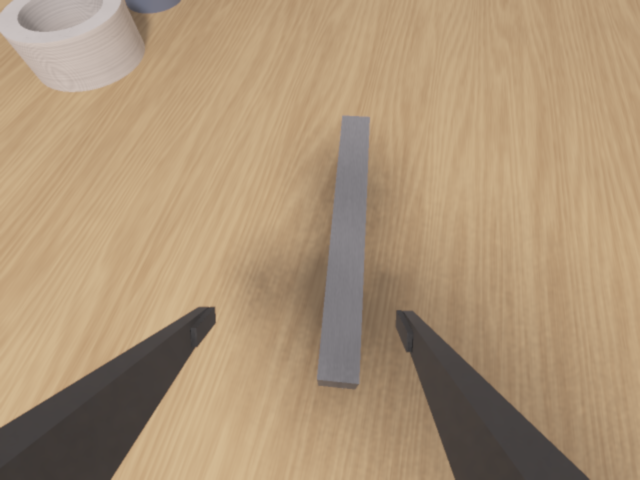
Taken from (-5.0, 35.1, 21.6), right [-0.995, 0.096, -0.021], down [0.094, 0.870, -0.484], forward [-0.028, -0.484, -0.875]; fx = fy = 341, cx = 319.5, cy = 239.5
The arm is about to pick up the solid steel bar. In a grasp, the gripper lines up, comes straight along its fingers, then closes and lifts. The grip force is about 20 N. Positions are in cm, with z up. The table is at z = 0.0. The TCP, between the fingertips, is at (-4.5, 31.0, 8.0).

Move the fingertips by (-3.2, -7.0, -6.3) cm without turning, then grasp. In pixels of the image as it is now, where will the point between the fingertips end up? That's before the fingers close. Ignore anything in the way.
(350, 236)

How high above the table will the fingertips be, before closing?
1.7 cm

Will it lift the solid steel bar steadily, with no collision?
Yes.

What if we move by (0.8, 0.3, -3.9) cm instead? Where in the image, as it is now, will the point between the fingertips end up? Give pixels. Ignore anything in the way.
(293, 345)

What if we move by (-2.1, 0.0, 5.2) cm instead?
(368, 254)

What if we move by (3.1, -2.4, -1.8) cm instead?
(238, 284)
